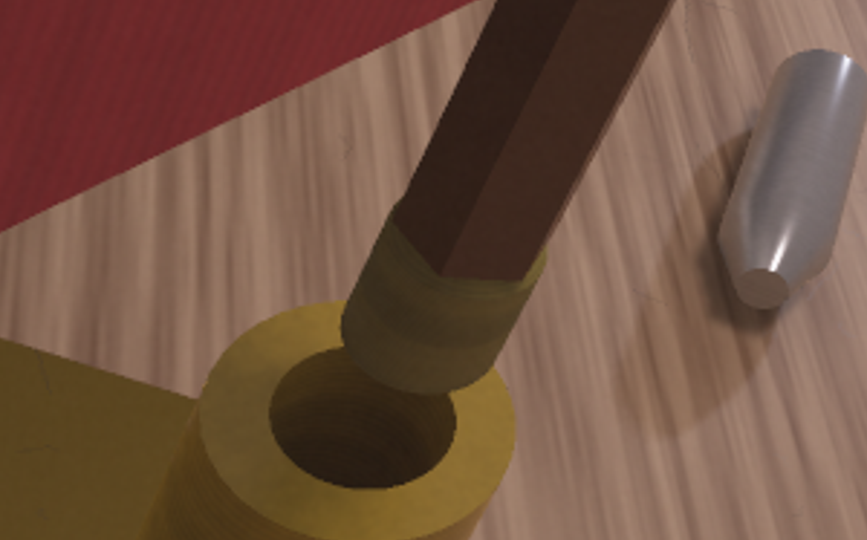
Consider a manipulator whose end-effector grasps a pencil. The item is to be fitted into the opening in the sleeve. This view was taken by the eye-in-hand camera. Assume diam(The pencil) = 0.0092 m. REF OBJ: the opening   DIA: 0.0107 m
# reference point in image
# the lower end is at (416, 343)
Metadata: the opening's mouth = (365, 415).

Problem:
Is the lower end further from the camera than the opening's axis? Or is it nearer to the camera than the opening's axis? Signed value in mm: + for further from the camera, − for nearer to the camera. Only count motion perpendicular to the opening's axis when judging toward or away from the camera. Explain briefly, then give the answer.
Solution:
Lower end at (416, 343), opening at (365, 415)
Gap along the axis ≈ 6.2 mm
Pushed straight in, it lands at (382, 411)
Its miss has a component of 9.2 px further from the camera
Scale that way ≈ 13.68 px/mm
Offset = 9.2 / 13.68 = 0.7 mm
So: +0.7
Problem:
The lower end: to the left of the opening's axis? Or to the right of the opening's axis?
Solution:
Right
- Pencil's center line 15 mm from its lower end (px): (505, 166)
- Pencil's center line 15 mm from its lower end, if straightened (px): (505, 166)
